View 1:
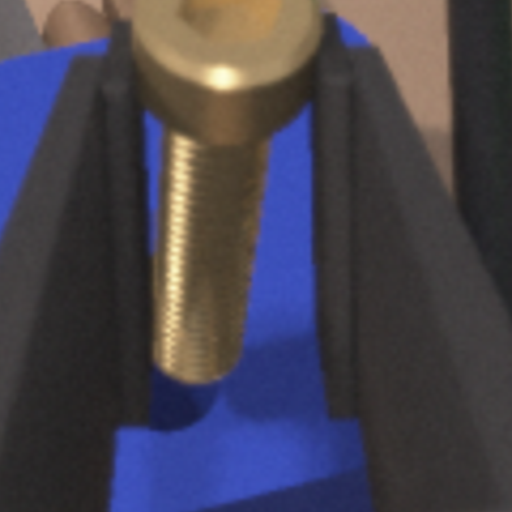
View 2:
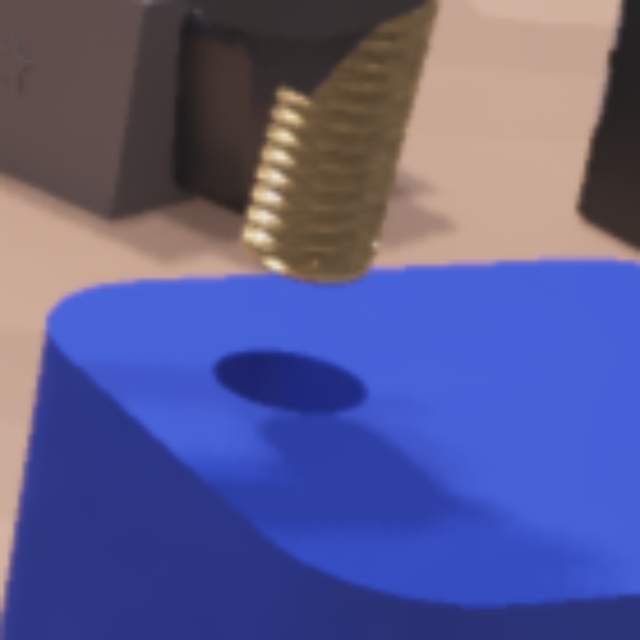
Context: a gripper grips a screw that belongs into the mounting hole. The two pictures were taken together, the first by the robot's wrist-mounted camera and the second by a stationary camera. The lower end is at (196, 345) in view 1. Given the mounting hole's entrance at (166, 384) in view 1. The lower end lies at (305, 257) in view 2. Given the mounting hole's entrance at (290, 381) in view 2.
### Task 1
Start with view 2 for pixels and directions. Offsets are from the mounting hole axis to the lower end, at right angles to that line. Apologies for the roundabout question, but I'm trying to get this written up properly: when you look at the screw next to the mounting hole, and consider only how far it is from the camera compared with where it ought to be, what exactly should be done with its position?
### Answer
Move it farther from the camera
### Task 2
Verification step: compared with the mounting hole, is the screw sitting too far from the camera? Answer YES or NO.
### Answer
NO
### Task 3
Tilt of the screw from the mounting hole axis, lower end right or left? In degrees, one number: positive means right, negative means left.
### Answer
-4
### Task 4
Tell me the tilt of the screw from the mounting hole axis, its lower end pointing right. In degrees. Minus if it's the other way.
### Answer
-4
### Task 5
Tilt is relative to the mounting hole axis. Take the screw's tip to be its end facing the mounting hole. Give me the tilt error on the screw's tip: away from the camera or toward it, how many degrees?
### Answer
Away from the camera, 4°
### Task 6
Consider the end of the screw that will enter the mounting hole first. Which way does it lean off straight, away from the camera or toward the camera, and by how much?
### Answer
Away from the camera, 4°
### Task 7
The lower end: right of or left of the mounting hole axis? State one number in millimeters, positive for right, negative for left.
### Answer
-0.4
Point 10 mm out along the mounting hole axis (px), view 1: (161, 327)
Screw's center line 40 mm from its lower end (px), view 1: (227, 23)
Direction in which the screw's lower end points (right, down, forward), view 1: [-0.09, 0.61, 0.79]
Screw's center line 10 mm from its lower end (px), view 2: (344, 103)
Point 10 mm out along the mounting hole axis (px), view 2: (318, 227)
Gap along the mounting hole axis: 9.2 mm
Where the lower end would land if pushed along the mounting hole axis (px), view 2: (279, 399)
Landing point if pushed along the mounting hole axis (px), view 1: (198, 397)
